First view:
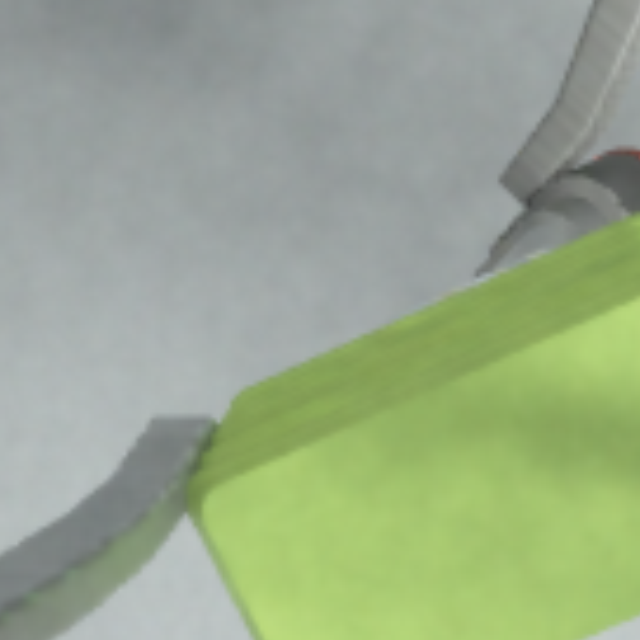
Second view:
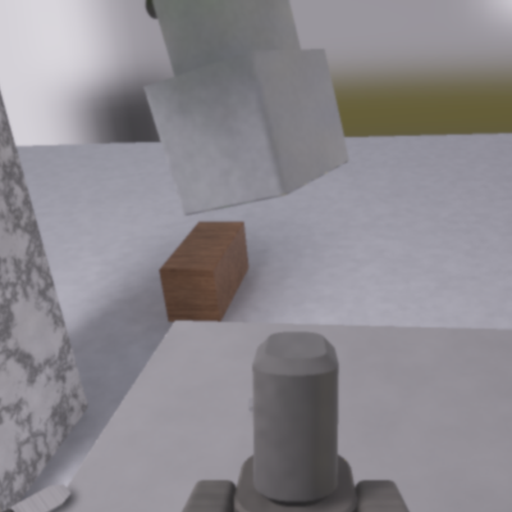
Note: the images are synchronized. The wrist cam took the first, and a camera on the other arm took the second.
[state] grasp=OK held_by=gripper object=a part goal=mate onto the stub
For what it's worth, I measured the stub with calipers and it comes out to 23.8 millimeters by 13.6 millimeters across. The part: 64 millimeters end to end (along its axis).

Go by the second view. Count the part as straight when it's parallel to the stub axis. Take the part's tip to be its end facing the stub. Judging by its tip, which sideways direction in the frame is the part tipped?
Right
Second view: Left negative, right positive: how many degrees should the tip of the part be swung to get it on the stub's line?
-14°
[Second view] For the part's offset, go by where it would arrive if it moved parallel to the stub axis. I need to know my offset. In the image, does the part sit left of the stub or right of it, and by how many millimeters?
Left of it, 4 mm
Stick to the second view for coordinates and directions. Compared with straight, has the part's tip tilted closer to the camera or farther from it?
Farther from the camera.
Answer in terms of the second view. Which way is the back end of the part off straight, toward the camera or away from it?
Toward the camera, by 8°.
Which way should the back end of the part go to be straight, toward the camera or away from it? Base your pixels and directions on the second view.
Away from the camera, by 8°.
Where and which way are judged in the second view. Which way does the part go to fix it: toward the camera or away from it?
Toward the camera, 2 mm.
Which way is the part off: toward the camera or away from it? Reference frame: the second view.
Away from the camera, 2 mm.
